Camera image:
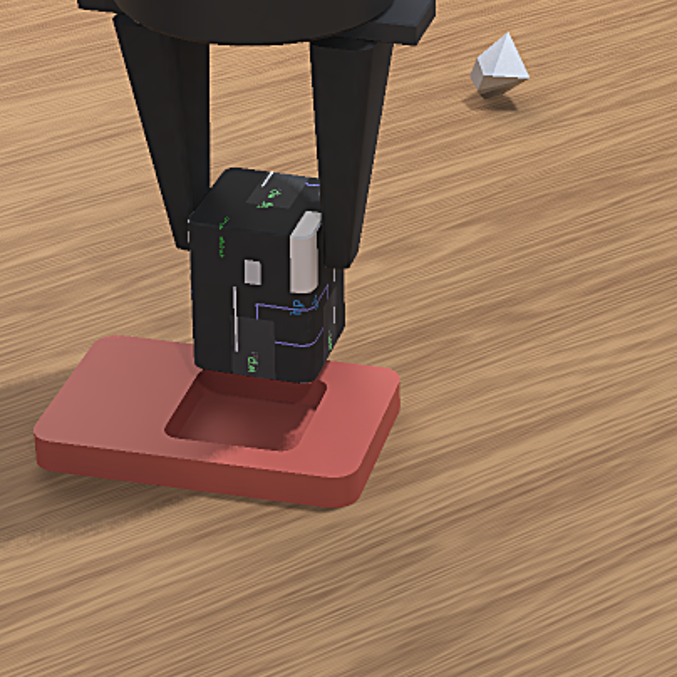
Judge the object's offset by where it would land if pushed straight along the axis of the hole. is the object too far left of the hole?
no

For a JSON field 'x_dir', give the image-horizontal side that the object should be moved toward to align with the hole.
left

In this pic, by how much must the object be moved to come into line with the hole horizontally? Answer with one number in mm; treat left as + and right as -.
+7.2 mm

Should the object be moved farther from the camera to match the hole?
No

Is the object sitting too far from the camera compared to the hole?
Yes
